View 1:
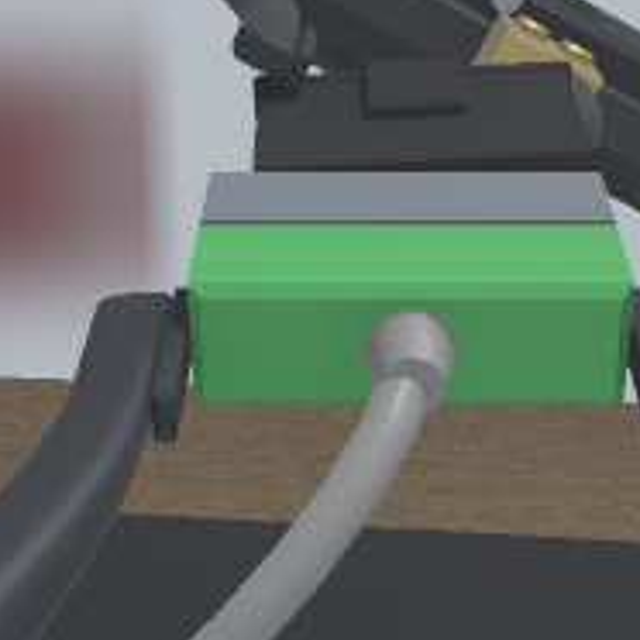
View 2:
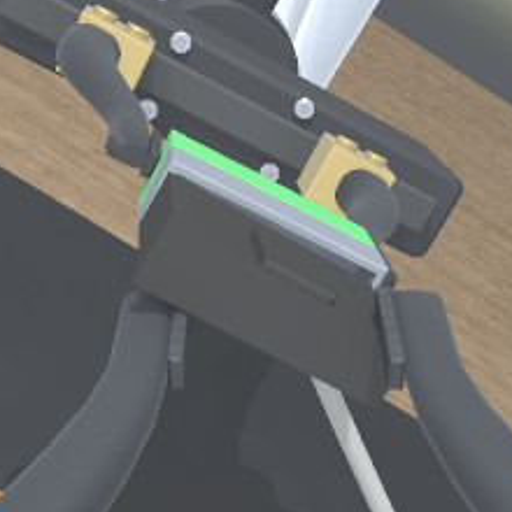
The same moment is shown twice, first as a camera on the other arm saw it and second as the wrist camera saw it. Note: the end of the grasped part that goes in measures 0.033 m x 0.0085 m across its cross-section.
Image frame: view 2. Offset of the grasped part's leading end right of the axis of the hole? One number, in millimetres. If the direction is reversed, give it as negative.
-1
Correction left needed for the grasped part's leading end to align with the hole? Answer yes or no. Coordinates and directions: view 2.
No
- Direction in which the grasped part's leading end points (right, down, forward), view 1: [0.03, 0.48, -0.87]
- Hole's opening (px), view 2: [265, 250]
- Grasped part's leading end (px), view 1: [424, 199]
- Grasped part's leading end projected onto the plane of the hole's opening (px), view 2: [254, 242]
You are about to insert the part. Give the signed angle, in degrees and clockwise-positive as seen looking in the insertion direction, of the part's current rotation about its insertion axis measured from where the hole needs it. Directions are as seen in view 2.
+3°
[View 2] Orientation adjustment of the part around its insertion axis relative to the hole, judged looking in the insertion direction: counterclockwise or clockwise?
counterclockwise
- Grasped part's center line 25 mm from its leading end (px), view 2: [276, 317]
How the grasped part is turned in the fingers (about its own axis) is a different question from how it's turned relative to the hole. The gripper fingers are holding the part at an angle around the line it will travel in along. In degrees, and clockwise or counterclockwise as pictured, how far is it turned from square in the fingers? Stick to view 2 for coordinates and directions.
31 degrees, clockwise
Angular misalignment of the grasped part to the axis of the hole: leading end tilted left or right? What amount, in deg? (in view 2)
Left, 1°
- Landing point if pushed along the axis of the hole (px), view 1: [426, 223]
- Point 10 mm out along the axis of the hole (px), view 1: [403, 185]
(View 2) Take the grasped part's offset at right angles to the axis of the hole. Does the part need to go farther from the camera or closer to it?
Farther from the camera, by 2 mm.
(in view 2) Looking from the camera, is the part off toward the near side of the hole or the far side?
Near side
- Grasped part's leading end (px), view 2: [256, 253]
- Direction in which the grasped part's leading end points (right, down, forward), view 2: [-0.11, -0.37, 0.92]
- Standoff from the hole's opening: 6 mm
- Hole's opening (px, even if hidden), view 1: [404, 227]
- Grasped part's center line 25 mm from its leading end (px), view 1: [412, 108]
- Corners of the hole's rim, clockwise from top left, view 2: [176, 172], [377, 274], [348, 323], [148, 226]
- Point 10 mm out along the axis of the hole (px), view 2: [270, 271]
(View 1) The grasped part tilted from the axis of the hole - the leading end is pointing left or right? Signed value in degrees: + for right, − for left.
2
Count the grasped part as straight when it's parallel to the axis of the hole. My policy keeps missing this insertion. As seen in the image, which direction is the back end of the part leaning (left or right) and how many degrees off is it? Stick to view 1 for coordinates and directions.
Left, 2 degrees
